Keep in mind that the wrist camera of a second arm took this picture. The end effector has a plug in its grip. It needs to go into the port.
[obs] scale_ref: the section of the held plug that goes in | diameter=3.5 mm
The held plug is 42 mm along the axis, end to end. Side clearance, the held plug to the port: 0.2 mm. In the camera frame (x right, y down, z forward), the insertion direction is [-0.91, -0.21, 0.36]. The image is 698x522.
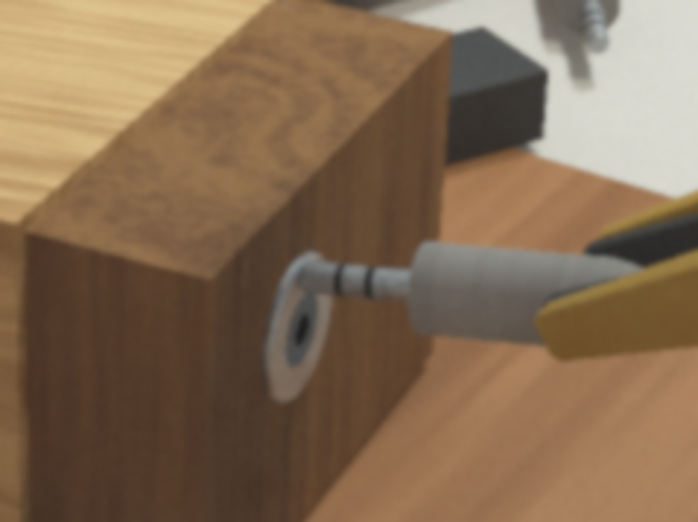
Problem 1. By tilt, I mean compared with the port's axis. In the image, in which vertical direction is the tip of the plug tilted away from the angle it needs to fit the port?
Down

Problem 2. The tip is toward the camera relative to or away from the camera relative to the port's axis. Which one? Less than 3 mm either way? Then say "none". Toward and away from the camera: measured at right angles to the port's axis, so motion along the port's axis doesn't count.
toward
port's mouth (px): (301, 329)
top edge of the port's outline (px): (306, 313)
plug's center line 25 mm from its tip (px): (522, 297)
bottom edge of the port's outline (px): (297, 346)
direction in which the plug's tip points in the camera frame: [-0.93, -0.06, 0.37]

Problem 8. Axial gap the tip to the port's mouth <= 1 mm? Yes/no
yes
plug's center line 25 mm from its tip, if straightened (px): (517, 332)
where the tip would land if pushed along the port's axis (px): (300, 276)
